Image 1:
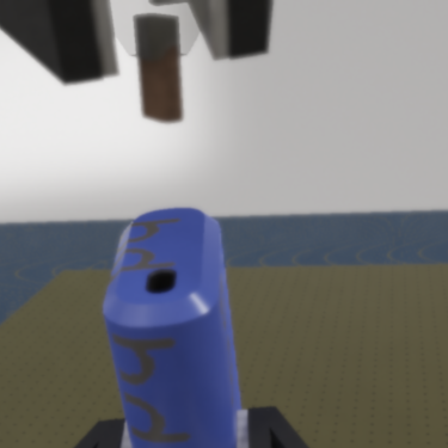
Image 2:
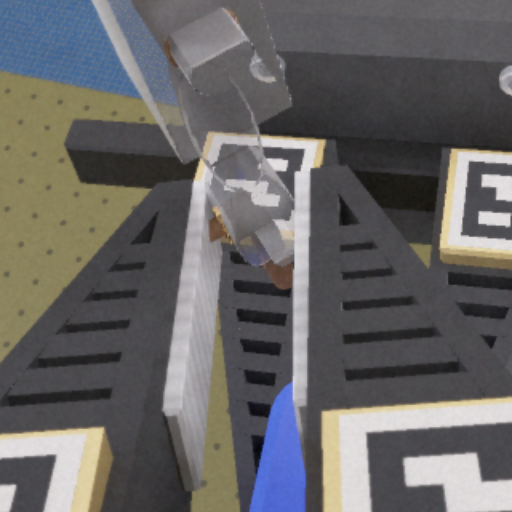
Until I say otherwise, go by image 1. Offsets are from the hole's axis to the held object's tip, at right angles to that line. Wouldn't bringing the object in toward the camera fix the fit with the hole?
No

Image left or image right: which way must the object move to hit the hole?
Image left

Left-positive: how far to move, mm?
2.4 mm

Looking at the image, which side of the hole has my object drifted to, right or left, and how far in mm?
Right, 2.4 mm

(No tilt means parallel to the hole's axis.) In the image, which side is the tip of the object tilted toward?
Left

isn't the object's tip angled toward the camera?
yes

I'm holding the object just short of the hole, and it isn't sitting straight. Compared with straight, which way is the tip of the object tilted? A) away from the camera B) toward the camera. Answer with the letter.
B
